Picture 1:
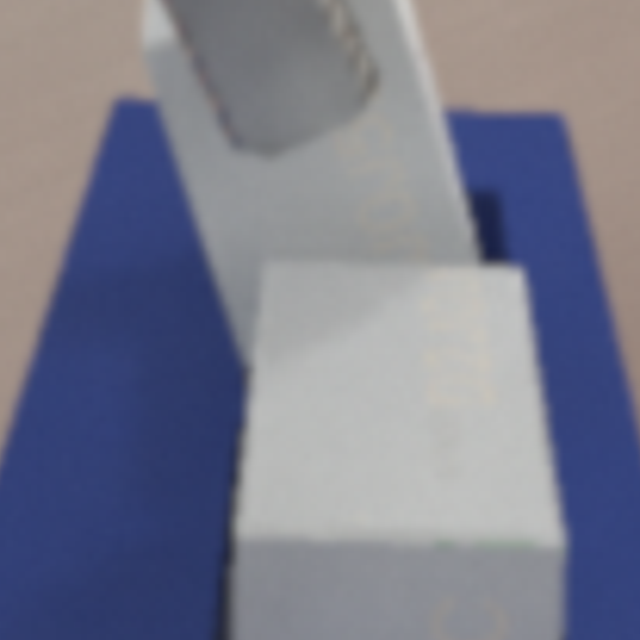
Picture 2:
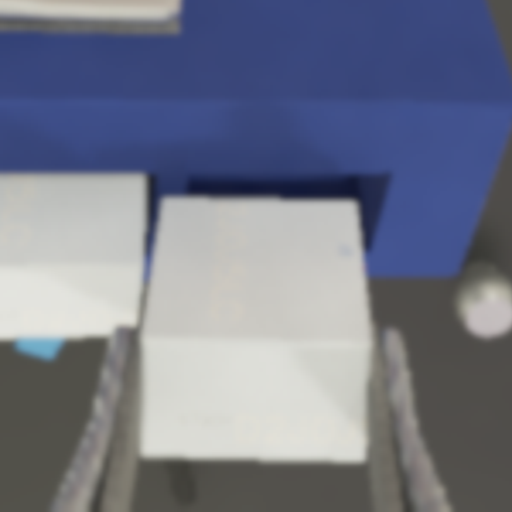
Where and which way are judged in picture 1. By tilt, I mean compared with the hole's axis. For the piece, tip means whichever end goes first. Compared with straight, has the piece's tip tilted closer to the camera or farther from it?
Farther from the camera.
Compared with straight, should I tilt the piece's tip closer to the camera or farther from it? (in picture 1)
Closer to the camera.
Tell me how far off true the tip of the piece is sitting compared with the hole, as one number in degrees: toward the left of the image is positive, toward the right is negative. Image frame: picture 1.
-18°
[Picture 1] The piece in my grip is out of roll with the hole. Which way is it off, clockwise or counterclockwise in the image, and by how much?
Counterclockwise, by 5°.
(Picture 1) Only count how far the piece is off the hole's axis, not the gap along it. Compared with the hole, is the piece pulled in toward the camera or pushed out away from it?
Pulled in
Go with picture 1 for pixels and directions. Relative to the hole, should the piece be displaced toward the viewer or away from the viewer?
Away from the viewer
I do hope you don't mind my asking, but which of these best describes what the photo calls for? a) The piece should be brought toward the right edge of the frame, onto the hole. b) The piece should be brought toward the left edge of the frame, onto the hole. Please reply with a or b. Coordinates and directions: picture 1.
a
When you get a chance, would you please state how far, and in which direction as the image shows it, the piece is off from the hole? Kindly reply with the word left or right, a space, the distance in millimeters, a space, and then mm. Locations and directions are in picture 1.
left 3.0 mm
